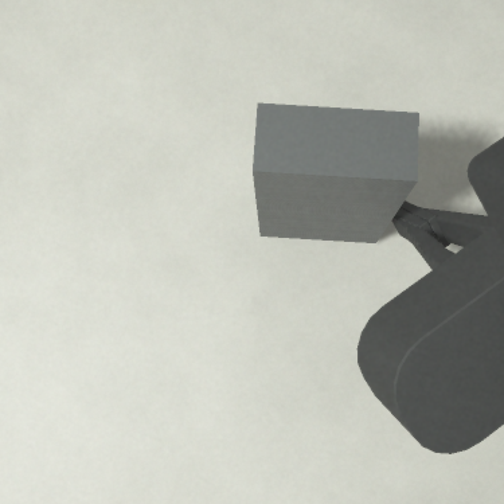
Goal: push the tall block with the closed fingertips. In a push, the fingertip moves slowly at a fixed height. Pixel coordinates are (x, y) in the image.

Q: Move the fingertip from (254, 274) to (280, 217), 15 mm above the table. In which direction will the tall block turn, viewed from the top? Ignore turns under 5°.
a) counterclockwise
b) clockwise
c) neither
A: b
